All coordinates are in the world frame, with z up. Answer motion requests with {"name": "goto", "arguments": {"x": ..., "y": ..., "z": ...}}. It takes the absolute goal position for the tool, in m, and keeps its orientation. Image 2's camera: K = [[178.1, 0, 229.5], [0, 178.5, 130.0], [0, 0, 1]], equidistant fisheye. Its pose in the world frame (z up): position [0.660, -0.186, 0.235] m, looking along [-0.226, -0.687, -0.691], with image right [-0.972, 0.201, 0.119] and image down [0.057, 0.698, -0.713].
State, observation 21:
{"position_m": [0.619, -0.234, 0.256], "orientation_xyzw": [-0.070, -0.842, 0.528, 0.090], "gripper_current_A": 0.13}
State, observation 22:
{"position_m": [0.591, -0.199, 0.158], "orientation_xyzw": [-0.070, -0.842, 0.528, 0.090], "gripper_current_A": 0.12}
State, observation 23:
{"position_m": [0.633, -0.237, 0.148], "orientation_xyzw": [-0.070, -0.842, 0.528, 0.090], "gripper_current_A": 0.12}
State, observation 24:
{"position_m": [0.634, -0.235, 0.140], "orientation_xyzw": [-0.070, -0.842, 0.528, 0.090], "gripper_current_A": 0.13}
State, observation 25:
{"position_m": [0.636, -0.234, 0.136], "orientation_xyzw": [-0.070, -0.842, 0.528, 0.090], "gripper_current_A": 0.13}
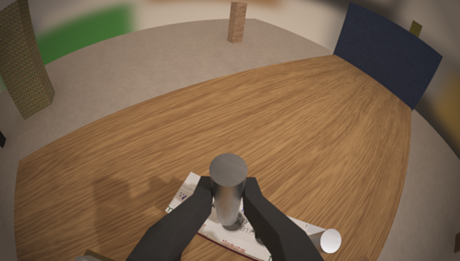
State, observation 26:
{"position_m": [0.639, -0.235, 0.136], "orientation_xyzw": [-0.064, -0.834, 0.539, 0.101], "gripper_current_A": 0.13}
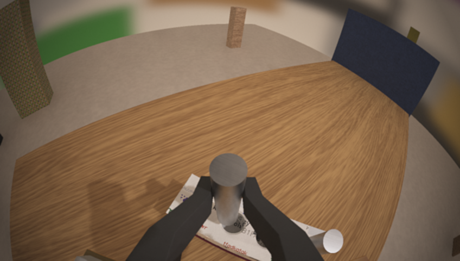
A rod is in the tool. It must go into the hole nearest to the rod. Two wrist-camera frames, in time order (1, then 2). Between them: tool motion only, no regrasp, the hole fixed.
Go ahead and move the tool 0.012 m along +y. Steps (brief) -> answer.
Now at [0.639, -0.235, 0.136]
Move by [0.000, 0.012, 0.000]
x: 0.639 + 0.000 = 0.639
y: -0.235 + 0.012 = -0.223
z: 0.136 + 0.000 = 0.136
Answer: {"name": "goto", "arguments": {"x": 0.639, "y": -0.223, "z": 0.136}}
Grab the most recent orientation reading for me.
[-0.064, -0.834, 0.539, 0.101]
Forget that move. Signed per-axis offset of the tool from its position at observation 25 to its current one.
[0.003, -0.001, 0.000]
